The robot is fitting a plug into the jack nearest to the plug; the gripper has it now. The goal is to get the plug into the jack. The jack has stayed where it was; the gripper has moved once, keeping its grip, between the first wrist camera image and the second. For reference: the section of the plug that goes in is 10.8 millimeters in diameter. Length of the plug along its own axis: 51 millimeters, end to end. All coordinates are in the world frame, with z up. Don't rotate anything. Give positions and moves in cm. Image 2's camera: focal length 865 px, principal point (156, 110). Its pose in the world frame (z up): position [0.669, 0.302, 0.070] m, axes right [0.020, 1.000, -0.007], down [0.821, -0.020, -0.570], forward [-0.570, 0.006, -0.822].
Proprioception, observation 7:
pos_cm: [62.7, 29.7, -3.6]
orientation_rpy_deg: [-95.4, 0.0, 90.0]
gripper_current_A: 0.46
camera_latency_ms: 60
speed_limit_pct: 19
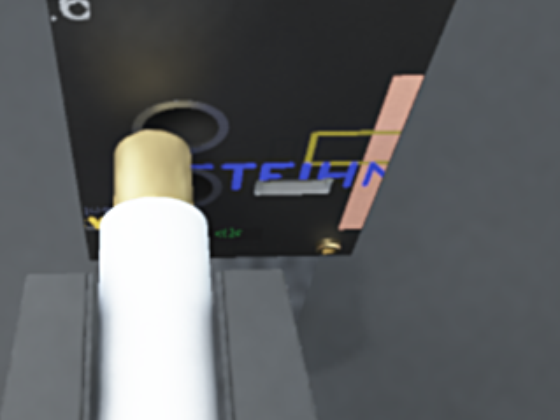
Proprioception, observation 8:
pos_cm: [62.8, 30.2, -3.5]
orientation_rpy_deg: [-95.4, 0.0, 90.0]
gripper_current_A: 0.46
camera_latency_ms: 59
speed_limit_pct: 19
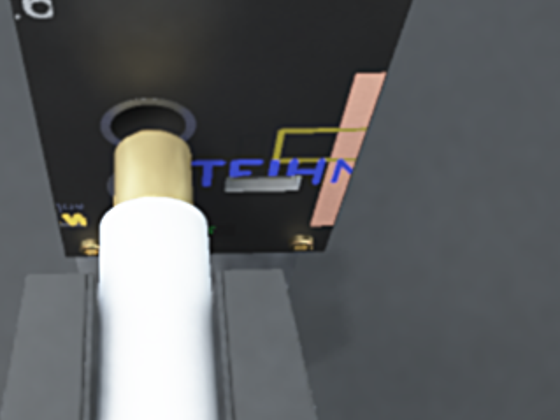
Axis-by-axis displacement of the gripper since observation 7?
[0.1, 0.5, 0.1]
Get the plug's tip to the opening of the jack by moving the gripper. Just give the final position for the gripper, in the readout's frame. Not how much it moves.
[62.4, 30.1, -3.6]
